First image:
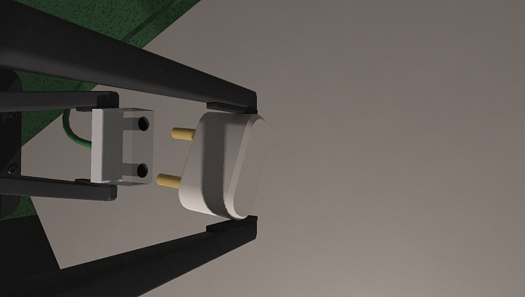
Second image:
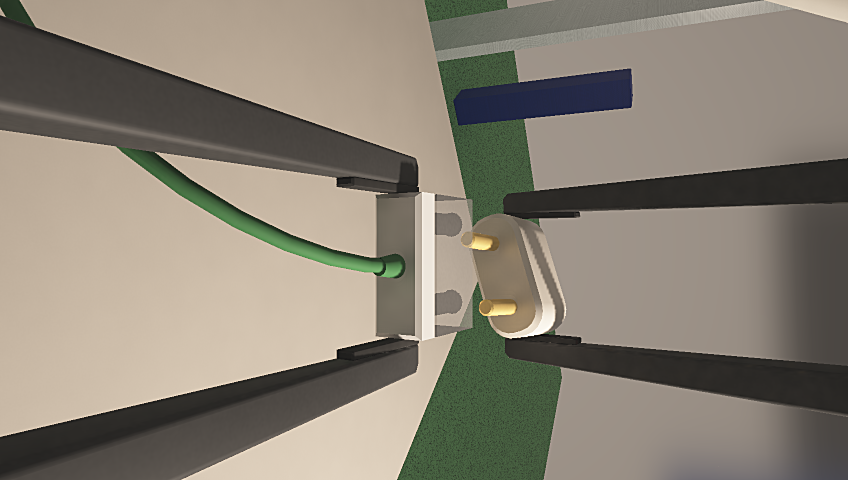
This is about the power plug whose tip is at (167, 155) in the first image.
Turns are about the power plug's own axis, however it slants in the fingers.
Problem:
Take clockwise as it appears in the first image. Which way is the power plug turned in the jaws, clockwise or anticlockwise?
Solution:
clockwise
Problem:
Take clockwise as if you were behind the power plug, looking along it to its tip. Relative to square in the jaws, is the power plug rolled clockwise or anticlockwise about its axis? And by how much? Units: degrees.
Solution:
18.8 degrees clockwise
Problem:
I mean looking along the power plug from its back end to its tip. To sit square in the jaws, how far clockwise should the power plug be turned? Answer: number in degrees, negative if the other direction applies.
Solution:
-18.8
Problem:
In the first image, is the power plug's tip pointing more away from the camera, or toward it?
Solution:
away
